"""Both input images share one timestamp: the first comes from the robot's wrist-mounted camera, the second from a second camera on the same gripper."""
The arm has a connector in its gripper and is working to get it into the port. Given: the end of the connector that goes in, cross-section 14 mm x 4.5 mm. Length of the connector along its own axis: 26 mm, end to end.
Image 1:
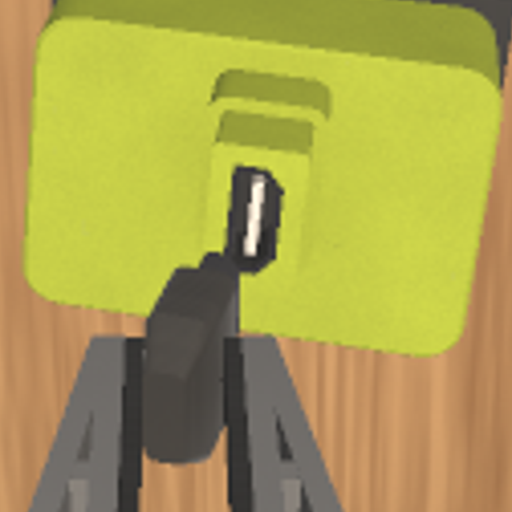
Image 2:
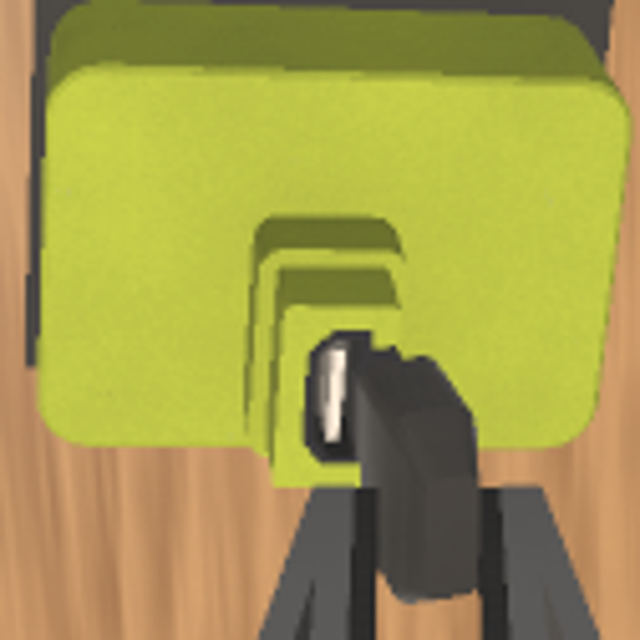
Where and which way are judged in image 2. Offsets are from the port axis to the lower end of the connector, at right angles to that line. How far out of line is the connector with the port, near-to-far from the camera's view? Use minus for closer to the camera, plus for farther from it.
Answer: -4.5 mm

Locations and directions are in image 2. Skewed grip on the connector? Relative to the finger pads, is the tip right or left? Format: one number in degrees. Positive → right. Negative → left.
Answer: -16.9

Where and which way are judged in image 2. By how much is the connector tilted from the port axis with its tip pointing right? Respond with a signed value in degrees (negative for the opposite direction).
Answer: -9.3

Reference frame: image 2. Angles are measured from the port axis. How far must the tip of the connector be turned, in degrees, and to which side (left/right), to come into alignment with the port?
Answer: 9.3 degrees, right

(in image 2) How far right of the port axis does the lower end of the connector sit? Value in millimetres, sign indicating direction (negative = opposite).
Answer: 3.7
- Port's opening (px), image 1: [253, 221]
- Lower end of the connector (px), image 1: [223, 298]
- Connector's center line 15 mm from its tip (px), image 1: [191, 363]
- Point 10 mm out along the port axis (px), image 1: [246, 259]
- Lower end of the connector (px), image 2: [374, 408]
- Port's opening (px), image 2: [336, 398]
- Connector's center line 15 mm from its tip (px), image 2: [416, 478]
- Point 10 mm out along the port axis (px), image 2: [346, 445]
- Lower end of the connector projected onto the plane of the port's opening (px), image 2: [361, 355]
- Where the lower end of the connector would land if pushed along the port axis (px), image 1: [232, 252]

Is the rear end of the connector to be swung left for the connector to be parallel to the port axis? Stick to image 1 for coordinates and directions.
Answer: No

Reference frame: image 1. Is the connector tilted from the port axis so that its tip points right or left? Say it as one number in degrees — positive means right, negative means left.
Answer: 8.9

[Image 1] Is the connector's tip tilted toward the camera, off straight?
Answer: Yes.

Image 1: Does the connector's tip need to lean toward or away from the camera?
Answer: It needs to lean away from the camera.

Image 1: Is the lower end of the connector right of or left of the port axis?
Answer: Left
